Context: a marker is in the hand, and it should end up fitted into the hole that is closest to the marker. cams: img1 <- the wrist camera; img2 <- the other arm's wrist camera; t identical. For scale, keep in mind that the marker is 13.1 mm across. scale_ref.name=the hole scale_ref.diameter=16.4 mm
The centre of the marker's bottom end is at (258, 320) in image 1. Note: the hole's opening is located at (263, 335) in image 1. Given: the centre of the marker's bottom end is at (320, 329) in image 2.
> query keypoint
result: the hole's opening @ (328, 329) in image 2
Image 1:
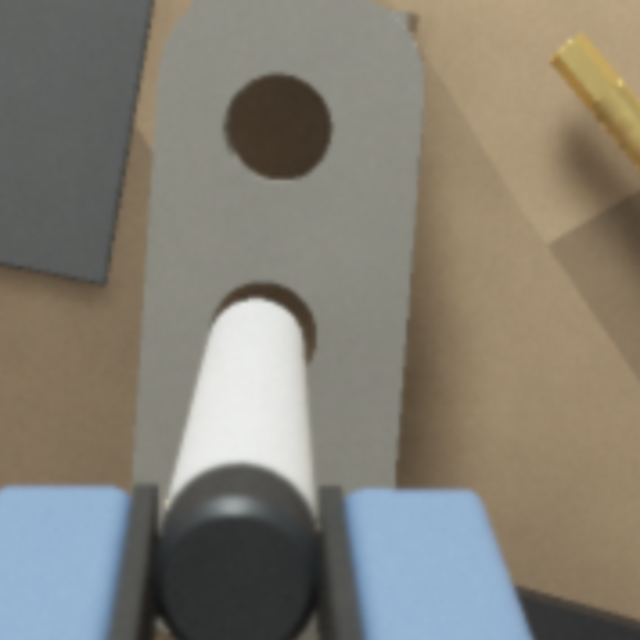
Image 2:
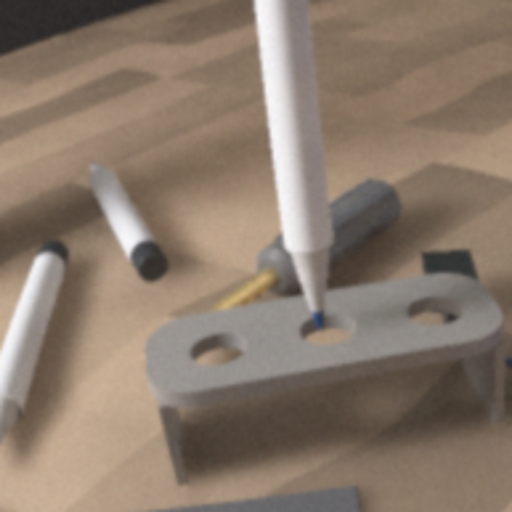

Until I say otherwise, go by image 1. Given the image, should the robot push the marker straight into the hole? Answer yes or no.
No. Swing the marker's tail end 7° left, pivoting on its leading end. Move the marker 0.0023 m down in the image. Then guide it straight in.
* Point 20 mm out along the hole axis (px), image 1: (244, 356)
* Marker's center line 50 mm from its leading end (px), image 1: (253, 378)
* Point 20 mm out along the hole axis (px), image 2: (321, 266)
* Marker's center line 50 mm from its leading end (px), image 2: (298, 157)
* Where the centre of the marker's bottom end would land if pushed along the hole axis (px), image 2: (320, 331)
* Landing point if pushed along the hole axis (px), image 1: (259, 319)
